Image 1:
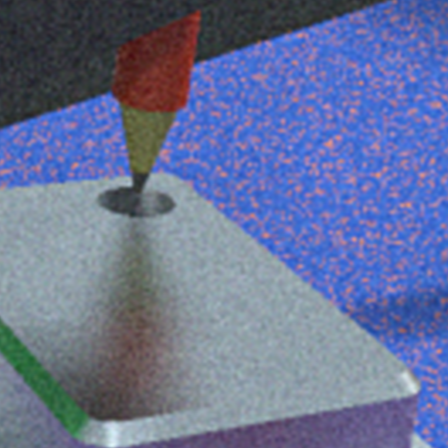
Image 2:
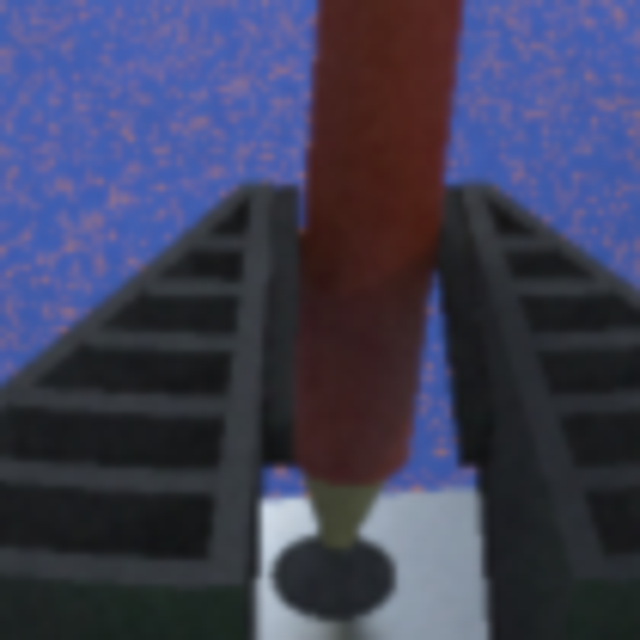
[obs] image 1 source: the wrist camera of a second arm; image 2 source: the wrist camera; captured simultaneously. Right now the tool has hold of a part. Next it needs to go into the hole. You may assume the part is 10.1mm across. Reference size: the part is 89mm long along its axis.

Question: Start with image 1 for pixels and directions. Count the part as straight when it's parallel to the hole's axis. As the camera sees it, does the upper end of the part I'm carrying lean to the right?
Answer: Yes
